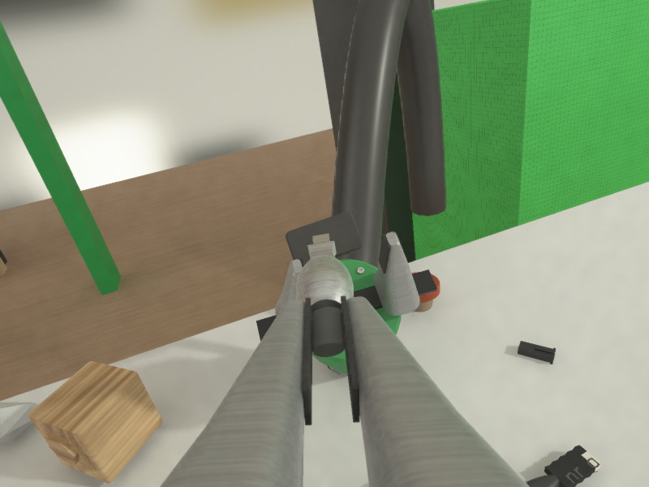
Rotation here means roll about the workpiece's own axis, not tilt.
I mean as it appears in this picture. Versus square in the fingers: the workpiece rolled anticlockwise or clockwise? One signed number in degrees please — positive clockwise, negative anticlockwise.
-7
